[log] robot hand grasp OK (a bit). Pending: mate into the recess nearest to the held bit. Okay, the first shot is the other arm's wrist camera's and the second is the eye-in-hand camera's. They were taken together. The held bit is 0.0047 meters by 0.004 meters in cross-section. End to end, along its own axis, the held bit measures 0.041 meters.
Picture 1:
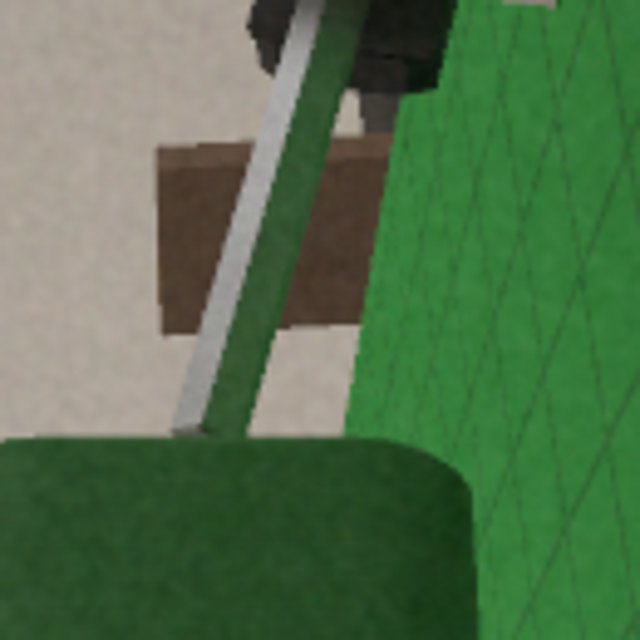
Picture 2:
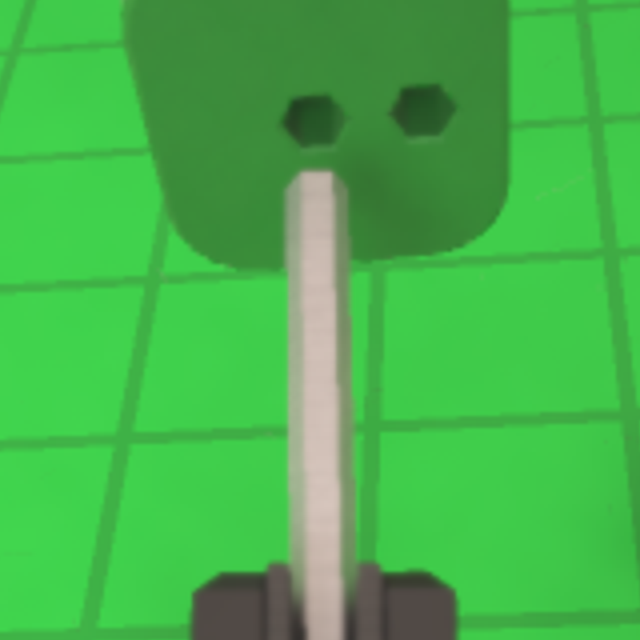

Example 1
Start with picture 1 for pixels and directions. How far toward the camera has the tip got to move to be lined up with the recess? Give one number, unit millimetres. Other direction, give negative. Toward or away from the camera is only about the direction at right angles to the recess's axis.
+0.1

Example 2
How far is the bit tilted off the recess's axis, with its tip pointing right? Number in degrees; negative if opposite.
-15

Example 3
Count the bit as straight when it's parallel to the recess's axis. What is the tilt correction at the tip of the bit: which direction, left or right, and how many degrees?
Right, 15°
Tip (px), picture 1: [203, 449]
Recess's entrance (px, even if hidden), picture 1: [201, 555]
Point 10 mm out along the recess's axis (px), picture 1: [201, 405]
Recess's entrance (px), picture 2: [314, 124]
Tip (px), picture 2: [317, 185]
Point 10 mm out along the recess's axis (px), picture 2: [315, 209]
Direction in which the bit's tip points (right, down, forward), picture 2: [-0.02, -0.95, 0.30]
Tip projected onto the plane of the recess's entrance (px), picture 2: [316, 125]
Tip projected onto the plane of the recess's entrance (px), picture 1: [204, 557]
